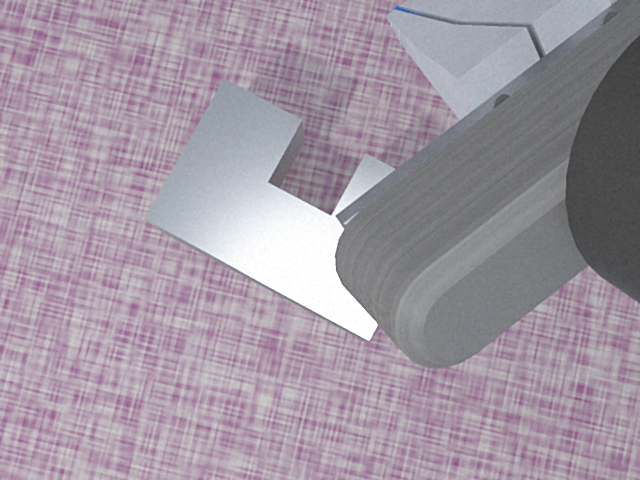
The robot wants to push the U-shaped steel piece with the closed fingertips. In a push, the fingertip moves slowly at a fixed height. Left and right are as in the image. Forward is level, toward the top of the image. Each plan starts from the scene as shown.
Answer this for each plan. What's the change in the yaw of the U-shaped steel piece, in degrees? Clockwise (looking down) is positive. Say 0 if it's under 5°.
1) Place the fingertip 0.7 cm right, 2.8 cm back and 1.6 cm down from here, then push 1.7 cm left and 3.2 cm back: 26
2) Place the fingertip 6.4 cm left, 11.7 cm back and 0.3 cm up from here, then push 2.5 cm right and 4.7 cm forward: 0
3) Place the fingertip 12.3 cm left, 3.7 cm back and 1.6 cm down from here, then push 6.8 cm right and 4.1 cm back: -45
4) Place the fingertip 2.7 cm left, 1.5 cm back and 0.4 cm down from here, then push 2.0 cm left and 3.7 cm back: -20
